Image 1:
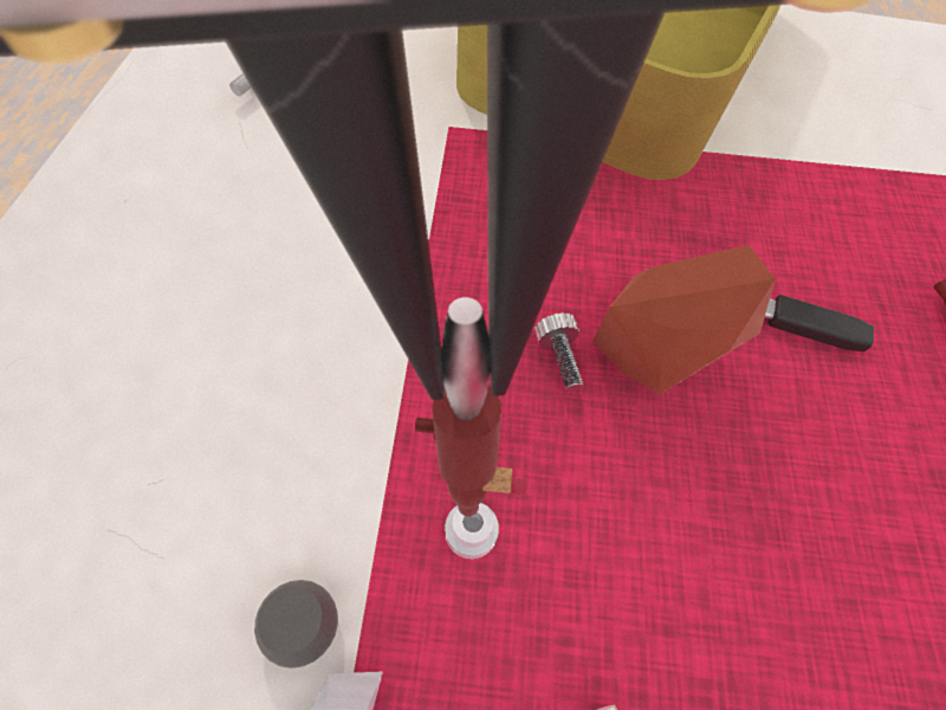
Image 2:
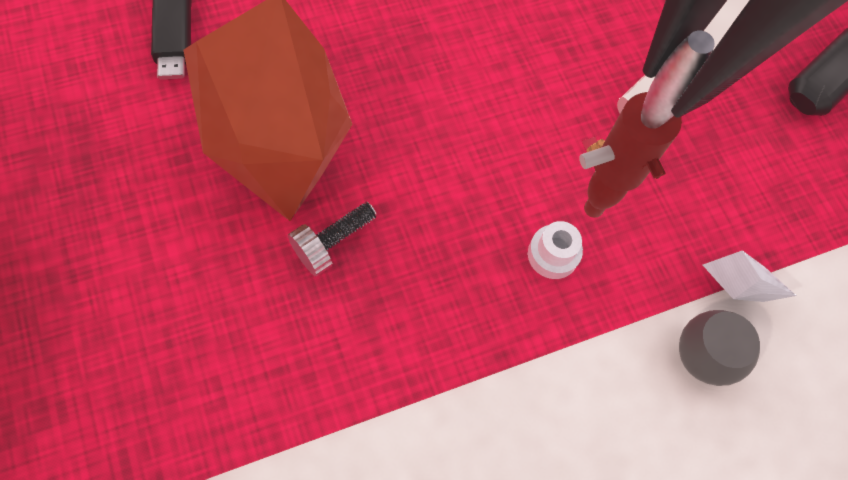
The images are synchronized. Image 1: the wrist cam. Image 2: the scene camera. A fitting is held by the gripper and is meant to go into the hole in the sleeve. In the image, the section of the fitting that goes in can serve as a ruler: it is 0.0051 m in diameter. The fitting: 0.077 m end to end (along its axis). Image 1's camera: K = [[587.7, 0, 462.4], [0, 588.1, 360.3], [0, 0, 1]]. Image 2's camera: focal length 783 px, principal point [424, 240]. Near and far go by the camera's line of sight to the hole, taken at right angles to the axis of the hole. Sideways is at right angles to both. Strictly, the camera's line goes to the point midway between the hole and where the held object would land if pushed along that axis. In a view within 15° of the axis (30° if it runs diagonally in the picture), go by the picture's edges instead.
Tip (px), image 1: [468, 506]
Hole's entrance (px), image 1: [473, 521]
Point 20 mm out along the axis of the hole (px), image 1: [476, 502]
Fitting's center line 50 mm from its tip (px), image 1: [466, 407]
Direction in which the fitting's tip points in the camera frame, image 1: [0.01, 0.54, 0.84]
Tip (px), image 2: [593, 208]
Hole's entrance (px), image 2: [562, 239]
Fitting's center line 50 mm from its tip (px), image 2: [652, 117]
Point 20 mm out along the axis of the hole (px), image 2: [579, 209]
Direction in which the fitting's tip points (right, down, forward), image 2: [-0.03, 0.32, 0.95]
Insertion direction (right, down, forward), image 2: [-0.07, 0.39, 0.92]
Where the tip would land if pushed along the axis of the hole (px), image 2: [572, 243]
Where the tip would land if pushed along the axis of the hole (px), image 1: [465, 529]
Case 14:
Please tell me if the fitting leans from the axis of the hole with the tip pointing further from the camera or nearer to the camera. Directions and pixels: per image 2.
Further
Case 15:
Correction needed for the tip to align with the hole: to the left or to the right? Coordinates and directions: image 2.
Left
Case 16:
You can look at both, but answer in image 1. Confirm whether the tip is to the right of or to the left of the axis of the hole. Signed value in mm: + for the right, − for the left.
-2.2
